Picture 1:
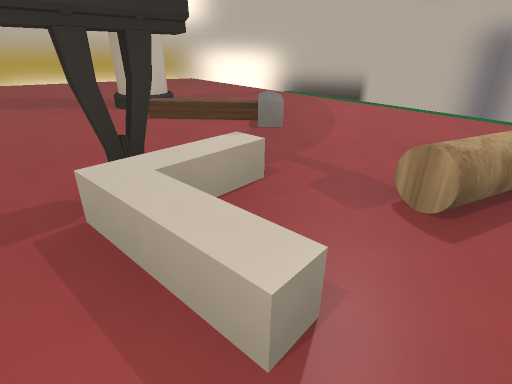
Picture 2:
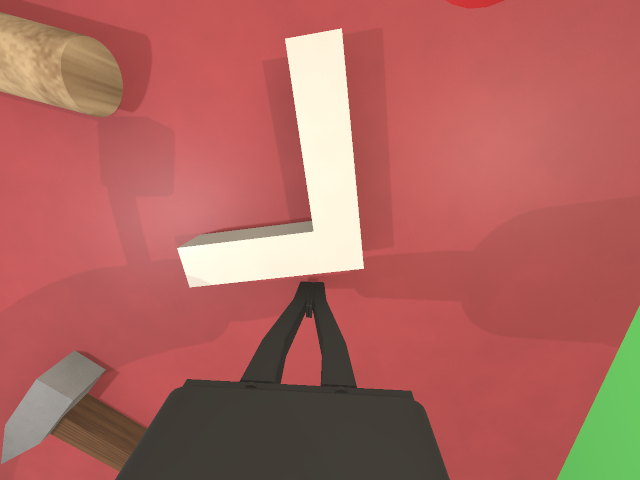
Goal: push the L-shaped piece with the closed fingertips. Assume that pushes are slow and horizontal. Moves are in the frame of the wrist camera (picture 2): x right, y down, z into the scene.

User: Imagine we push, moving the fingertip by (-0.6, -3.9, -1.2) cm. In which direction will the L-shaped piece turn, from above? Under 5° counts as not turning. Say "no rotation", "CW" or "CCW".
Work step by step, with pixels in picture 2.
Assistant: The push goes from (312, 287) to (302, 232).
In picture 2, it goes mostly up.
The center of mass is at (297, 204).
The push's line passes through the center of mass.
Pushing up, through the center of mass, slides it with almost no turn.
Answer: no rotation

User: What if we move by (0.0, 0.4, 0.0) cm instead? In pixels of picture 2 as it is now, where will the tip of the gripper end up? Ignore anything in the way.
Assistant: (312, 292)

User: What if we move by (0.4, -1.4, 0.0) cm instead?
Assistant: (317, 267)
